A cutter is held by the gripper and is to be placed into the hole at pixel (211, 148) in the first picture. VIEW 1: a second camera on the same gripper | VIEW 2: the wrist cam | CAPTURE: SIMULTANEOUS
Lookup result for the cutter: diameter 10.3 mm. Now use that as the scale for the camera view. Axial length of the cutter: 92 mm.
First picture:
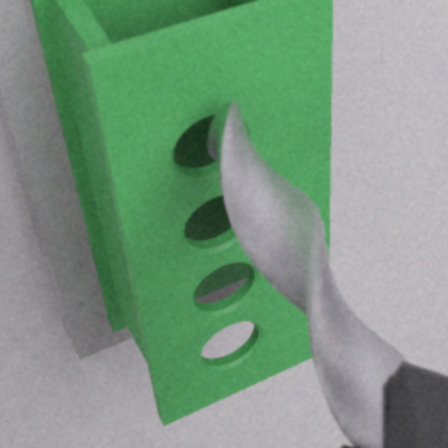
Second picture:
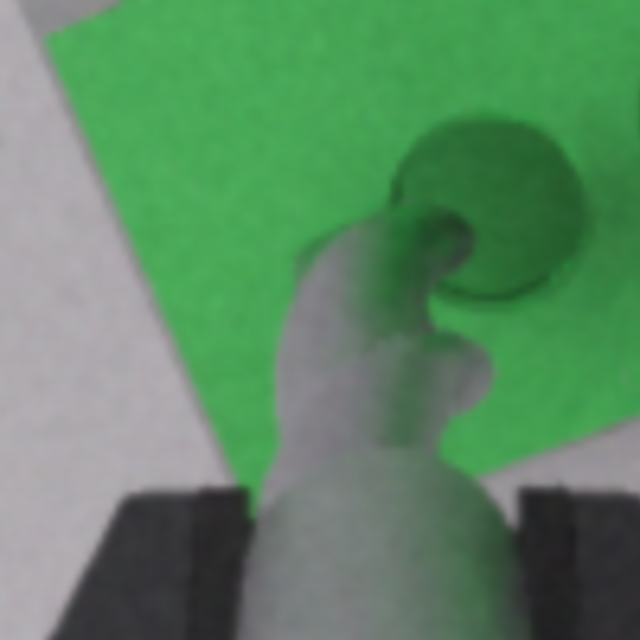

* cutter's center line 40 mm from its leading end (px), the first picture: (364, 374)
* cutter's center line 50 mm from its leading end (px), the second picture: (384, 563)
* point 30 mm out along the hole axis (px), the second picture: (459, 337)
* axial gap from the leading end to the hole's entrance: 4 mm
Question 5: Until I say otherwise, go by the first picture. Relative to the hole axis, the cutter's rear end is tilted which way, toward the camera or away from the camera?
away
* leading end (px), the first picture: (224, 131)
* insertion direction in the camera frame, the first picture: [-0.52, -0.65, 0.55]
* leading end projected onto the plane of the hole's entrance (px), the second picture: (390, 241)
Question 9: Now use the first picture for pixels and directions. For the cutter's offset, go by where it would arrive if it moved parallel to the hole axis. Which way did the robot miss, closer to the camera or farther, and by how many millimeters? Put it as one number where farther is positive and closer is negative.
-5 mm
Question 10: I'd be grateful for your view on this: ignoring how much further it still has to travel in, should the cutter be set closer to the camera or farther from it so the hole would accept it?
farther
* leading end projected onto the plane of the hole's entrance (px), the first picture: (212, 114)
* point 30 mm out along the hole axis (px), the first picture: (318, 300)
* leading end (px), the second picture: (384, 255)
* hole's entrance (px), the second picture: (491, 212)
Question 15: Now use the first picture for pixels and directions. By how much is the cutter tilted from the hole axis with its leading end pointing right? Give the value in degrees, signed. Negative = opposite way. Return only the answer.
5
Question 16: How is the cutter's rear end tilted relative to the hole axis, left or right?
left
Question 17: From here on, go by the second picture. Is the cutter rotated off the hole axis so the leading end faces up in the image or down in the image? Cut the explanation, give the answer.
up
